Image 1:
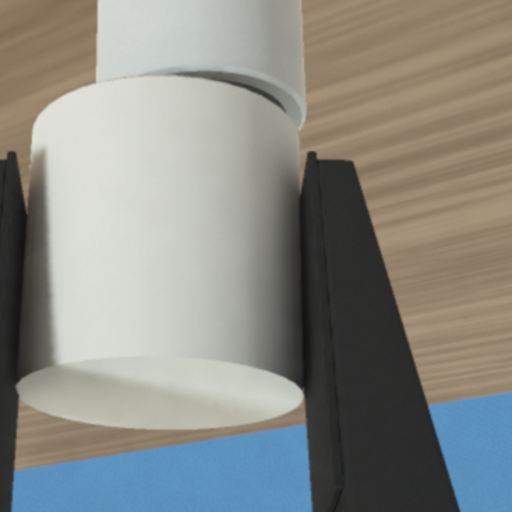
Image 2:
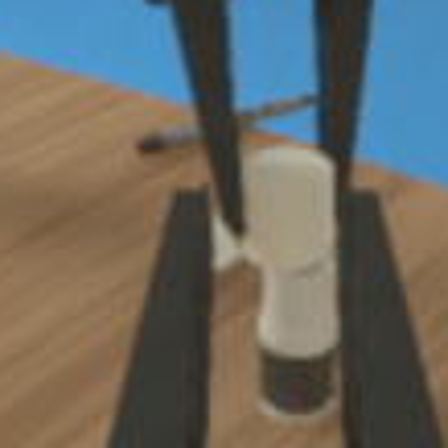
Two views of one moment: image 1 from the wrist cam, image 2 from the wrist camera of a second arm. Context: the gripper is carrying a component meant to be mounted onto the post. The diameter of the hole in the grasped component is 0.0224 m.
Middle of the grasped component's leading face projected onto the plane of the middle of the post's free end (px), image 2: (287, 254)
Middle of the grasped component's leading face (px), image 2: (287, 247)
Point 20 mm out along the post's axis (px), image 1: (203, 312)
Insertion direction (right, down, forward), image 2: [0.00, 0.83, 0.55]

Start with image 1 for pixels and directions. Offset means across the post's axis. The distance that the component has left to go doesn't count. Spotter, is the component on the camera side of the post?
Yes
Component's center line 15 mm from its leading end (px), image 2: (286, 202)
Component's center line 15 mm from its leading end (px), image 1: (162, 283)

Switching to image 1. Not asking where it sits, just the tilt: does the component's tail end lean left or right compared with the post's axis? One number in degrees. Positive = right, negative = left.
-1.3
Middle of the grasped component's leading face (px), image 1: (165, 140)
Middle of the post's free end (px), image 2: (299, 253)
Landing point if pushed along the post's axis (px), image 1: (165, 118)
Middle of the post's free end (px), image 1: (200, 122)
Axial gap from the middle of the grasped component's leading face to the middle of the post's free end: 2 mm

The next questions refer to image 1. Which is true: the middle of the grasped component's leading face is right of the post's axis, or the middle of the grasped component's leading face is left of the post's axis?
Left

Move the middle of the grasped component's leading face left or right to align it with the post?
Right
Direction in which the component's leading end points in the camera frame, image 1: [0.02, -0.94, 0.34]
